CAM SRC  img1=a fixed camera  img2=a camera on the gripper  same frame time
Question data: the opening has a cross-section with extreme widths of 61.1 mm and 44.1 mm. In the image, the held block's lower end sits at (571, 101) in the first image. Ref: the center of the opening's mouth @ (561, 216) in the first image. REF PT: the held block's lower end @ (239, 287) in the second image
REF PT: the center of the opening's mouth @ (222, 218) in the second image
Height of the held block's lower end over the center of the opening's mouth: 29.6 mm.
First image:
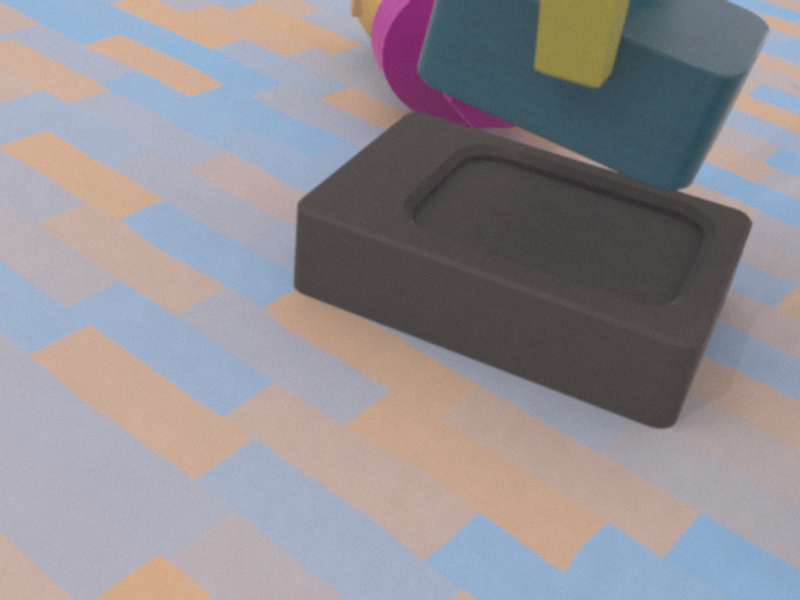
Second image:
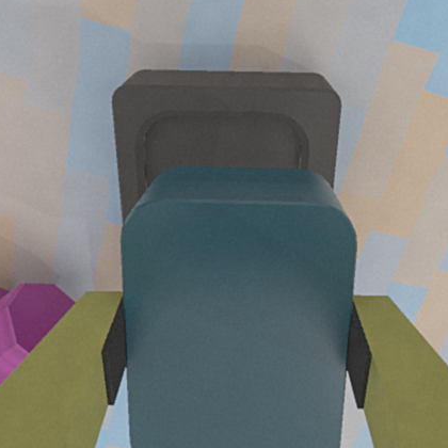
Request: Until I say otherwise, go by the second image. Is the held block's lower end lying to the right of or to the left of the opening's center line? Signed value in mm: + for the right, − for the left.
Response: +5
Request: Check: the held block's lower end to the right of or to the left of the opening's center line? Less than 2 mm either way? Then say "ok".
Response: right
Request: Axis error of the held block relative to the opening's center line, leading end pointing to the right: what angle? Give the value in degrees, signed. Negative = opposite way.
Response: +1
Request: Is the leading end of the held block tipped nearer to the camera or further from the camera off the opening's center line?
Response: further
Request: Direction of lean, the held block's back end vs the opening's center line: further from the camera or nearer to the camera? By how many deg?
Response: nearer, 8°
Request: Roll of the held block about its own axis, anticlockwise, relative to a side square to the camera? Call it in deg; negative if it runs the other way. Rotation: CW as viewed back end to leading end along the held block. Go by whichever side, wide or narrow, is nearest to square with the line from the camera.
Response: +1
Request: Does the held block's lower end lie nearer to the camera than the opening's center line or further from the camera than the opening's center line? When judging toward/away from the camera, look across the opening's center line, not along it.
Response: further
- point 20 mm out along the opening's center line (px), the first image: (579, 136)
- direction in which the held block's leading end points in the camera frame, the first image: [-0.23, 0.76, 0.61]
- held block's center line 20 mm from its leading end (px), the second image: (237, 338)
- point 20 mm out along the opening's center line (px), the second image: (218, 257)
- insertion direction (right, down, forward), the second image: [0.00, -0.38, 0.93]
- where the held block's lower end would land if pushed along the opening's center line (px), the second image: (240, 225)
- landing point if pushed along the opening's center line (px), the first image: (545, 223)
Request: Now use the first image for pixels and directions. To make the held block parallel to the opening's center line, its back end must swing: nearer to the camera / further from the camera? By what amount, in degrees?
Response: further, 1°
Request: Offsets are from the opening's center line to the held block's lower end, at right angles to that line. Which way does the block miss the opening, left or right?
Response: left
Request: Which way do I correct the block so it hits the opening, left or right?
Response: right
